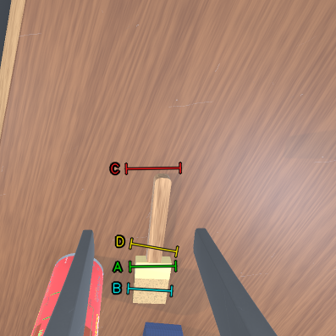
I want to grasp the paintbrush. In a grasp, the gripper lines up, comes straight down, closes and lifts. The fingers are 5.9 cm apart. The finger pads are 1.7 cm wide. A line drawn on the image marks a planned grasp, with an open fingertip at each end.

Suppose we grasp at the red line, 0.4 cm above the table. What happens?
A finger catches its edge, and pushes it aside.
